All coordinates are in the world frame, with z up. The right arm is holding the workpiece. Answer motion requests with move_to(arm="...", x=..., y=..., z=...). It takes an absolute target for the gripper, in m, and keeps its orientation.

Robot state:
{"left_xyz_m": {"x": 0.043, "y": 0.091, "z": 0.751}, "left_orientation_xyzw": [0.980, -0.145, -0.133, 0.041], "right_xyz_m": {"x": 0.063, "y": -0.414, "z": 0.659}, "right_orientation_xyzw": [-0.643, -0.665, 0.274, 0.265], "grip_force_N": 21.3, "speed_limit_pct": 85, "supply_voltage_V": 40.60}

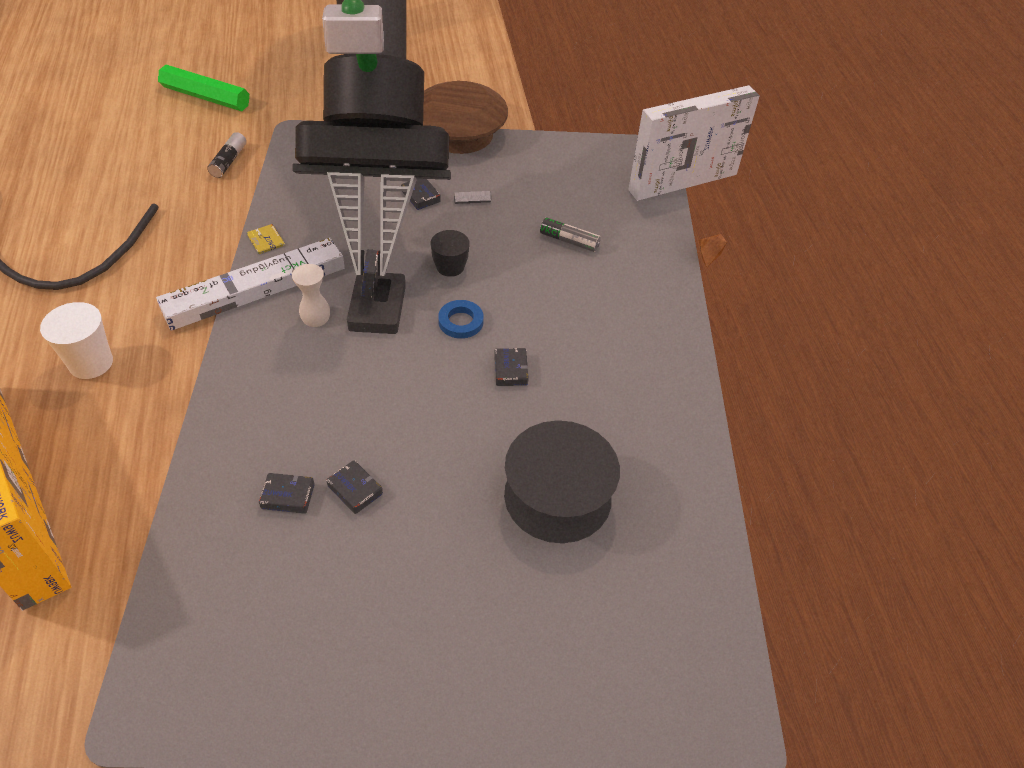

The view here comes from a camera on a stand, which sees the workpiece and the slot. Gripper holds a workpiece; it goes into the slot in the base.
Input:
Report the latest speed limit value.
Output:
85%

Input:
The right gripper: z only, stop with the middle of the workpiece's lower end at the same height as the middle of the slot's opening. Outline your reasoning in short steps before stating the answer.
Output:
Now at {"x": 0.063, "y": -0.414, "z": 0.659}
Move by {"x": 0.000, "y": 0.000, "z": -0.003}
x: 0.063 + 0.000 = 0.063
y: -0.414 + 0.000 = -0.414
z: 0.659 - 0.003 = 0.656
=> move_to(arm="right", x=0.063, y=-0.414, z=0.656)

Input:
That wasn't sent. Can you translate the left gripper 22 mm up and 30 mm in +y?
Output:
move_to(arm="left", x=0.043, y=0.121, z=0.773)
